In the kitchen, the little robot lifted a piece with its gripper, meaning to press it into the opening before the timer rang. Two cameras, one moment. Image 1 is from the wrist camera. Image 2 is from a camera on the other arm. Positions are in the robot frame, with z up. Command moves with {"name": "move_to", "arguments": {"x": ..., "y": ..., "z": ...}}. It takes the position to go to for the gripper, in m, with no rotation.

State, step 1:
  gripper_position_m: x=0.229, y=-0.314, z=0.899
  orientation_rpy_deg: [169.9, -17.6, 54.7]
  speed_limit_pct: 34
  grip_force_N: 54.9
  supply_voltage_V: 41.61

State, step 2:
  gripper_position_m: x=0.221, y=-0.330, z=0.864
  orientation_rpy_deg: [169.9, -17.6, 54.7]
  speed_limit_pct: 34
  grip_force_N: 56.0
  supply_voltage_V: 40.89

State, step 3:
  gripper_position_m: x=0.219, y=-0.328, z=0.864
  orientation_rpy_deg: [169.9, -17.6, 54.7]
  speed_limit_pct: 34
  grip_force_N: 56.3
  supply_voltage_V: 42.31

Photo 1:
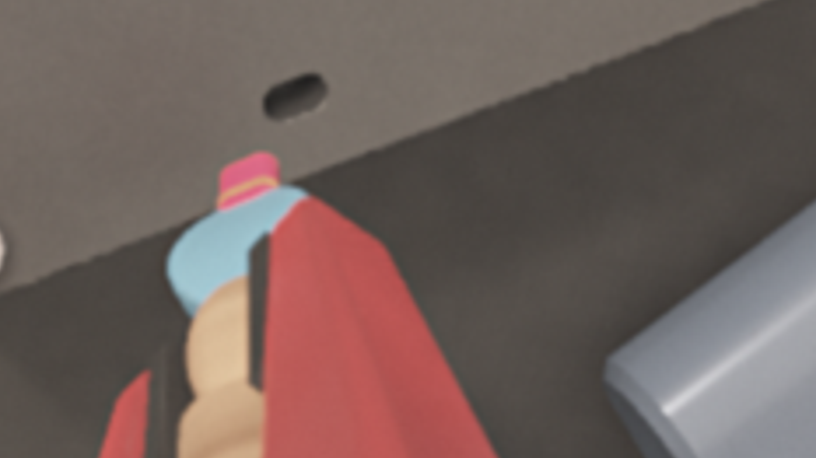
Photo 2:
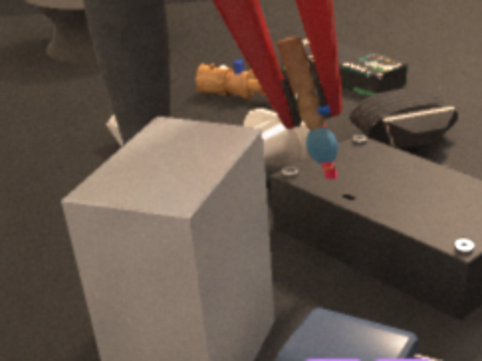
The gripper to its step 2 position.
{"name": "move_to", "arguments": {"x": 0.221, "y": -0.330, "z": 0.864}}
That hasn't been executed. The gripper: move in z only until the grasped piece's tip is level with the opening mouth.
{"name": "move_to", "arguments": {"x": 0.219, "y": -0.328, "z": 0.858}}
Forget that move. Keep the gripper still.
{"name": "move_to", "arguments": {"x": 0.219, "y": -0.328, "z": 0.864}}
